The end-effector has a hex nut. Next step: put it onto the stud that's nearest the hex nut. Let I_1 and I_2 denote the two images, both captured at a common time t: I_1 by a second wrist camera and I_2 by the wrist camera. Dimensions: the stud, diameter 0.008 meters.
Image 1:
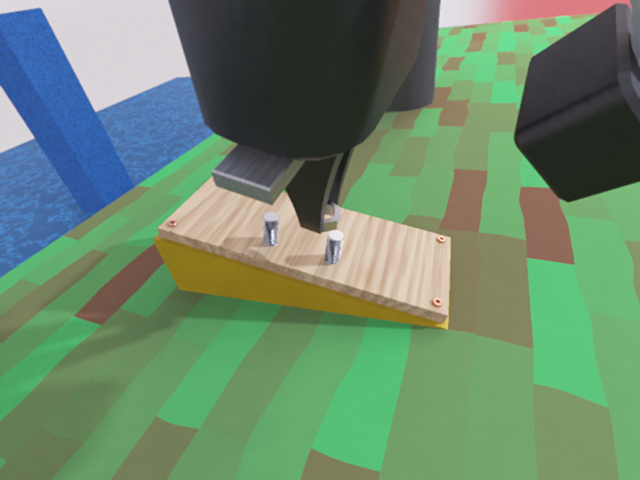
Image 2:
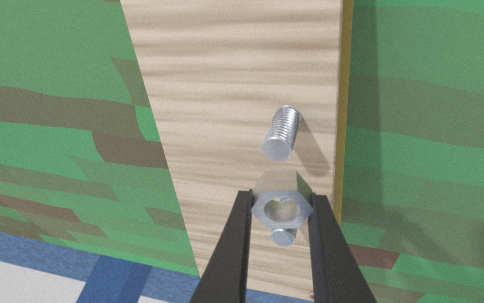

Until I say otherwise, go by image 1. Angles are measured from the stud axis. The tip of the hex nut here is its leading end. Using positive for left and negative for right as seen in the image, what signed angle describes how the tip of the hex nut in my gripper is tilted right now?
-4.7°

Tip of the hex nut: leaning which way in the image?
Right

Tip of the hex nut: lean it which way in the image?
Left

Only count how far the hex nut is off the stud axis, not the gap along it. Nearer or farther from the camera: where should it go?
farther

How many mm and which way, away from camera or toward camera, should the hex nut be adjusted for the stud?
2 mm away from the camera.

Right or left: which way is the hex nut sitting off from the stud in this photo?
left

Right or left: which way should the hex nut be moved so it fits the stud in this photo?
right

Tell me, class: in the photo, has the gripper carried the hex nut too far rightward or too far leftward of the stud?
It has carried it too far leftward.

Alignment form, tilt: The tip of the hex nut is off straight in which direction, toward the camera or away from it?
The tip is off straight by 10.8° away from the camera.

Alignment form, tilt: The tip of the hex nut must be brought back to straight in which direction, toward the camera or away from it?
The tip must be brought back 10.8° toward the camera.
